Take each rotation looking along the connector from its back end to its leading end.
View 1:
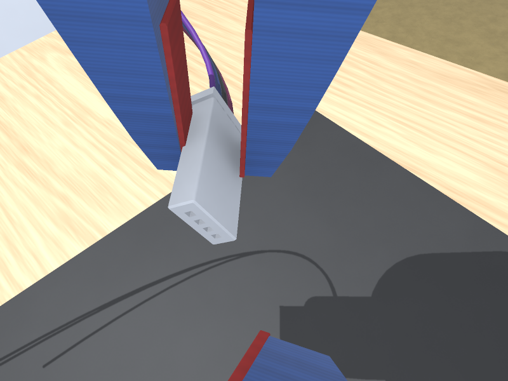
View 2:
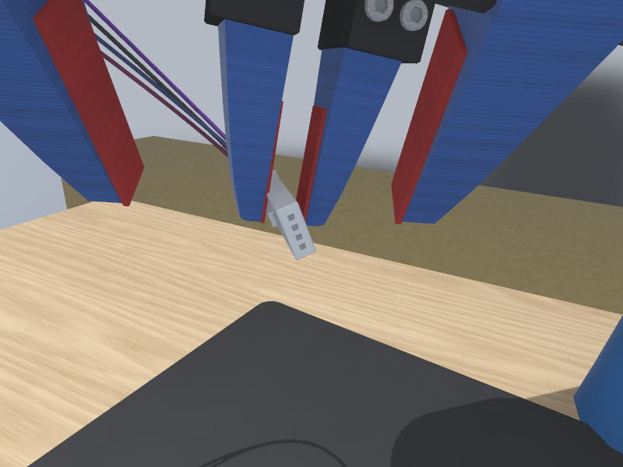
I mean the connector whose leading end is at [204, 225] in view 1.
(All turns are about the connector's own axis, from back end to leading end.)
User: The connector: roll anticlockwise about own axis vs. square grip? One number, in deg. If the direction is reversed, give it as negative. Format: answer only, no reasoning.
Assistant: -30.1
